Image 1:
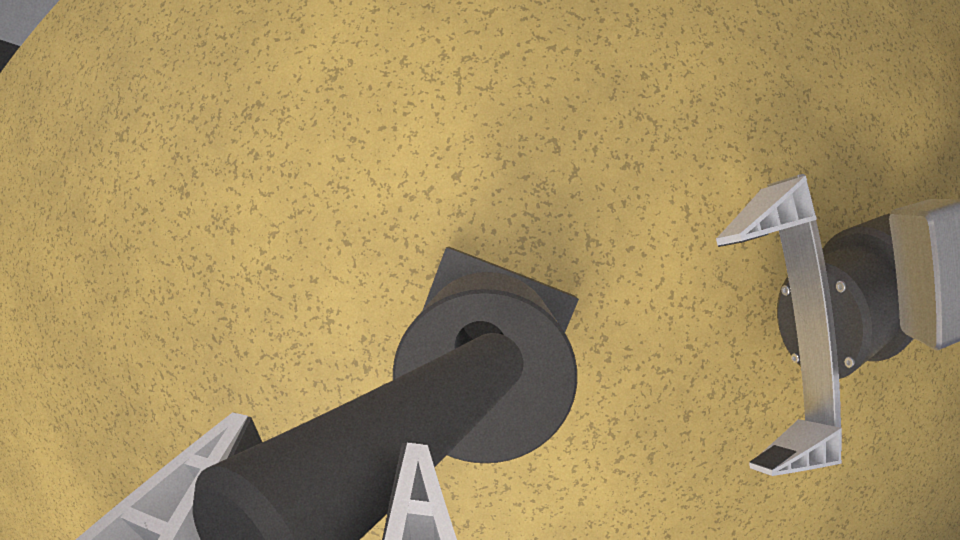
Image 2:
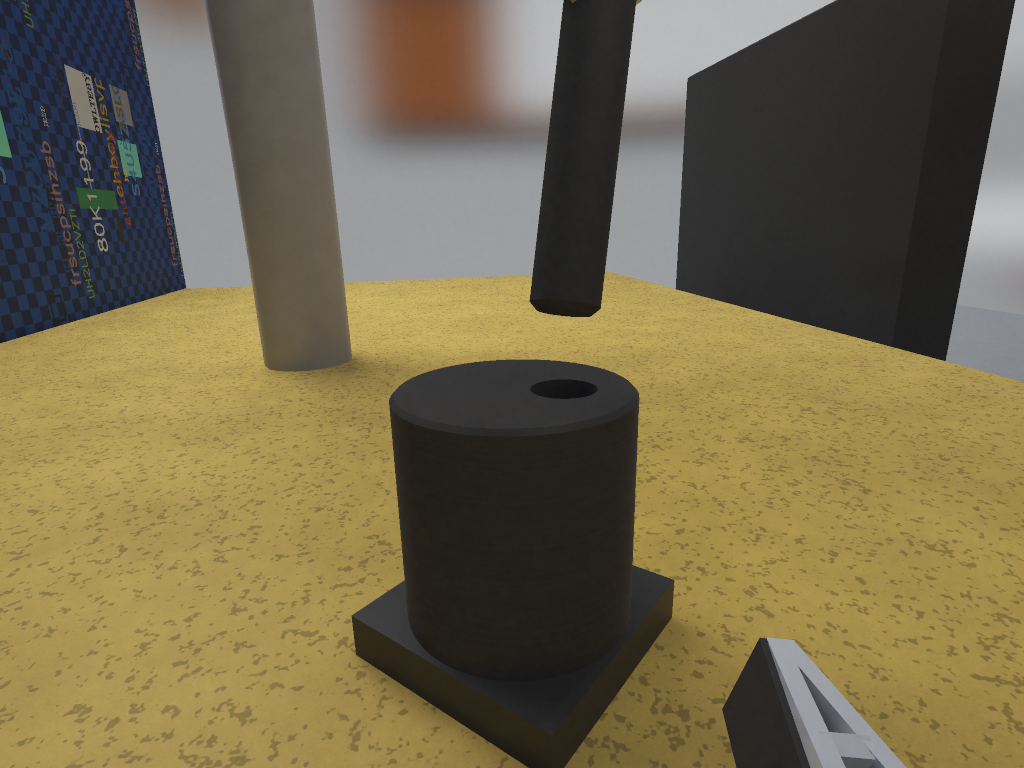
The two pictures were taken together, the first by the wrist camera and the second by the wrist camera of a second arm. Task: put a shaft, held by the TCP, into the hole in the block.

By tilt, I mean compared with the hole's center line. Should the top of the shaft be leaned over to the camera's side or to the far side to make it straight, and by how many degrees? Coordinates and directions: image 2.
To the camera's side, 16 degrees.
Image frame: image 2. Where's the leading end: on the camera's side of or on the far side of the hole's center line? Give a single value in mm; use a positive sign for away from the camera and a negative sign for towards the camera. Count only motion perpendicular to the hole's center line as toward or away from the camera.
-5.4
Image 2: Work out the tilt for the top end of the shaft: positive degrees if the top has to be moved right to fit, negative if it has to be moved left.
-6°
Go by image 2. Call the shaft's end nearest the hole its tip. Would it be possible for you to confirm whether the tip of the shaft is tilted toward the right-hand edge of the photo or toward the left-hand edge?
It is tilted toward the left-hand edge.
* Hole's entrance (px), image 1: x=480, y=346
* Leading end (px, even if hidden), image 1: x=496, y=361
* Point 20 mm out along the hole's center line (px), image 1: x=478, y=362
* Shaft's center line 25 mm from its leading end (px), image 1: x=468, y=381
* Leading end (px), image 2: x=563, y=313
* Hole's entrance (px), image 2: x=563, y=388
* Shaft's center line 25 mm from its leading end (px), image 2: x=575, y=213
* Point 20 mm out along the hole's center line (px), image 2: x=563, y=315
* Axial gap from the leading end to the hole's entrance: 21.5 mm
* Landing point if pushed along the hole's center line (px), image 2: x=563, y=394
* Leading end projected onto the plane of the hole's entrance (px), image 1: x=495, y=343
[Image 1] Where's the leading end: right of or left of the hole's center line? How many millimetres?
5.3 mm right
